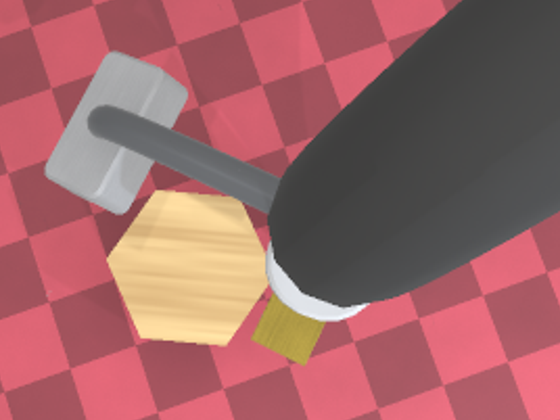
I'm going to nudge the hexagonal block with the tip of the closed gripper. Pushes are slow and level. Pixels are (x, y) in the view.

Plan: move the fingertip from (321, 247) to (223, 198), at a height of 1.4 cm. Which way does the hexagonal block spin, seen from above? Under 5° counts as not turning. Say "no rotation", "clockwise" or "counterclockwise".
counterclockwise

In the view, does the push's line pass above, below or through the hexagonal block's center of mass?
Above it

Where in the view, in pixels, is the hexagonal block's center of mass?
(192, 268)
